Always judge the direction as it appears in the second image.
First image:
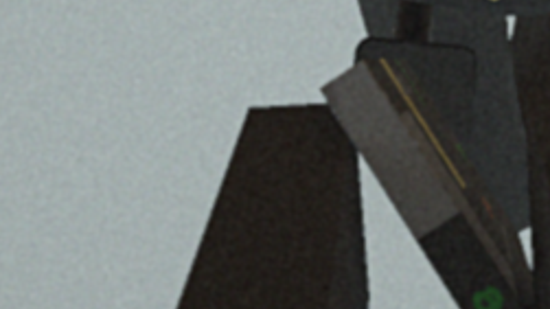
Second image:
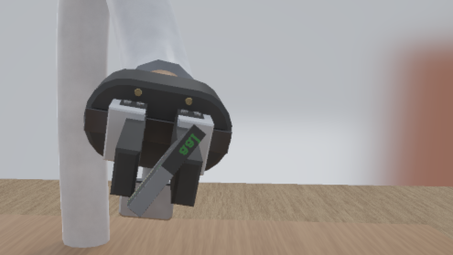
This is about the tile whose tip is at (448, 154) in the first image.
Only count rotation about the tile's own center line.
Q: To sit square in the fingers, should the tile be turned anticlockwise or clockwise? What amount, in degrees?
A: Anticlockwise, 30 degrees
